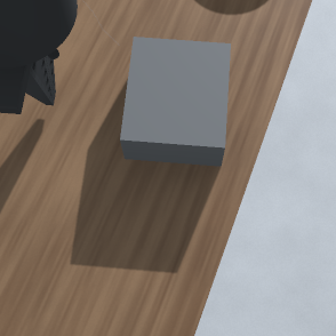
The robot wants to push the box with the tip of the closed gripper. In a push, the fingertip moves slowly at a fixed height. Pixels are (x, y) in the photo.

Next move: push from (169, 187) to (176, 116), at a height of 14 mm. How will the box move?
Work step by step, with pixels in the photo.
In the photo, it goes mostly up.
The center of mass is at (177, 101).
The push's line passes through the center of mass.
Pushing up, through the center of mass, slides it with almost no turn.
Answer: It slides along with almost no turn.
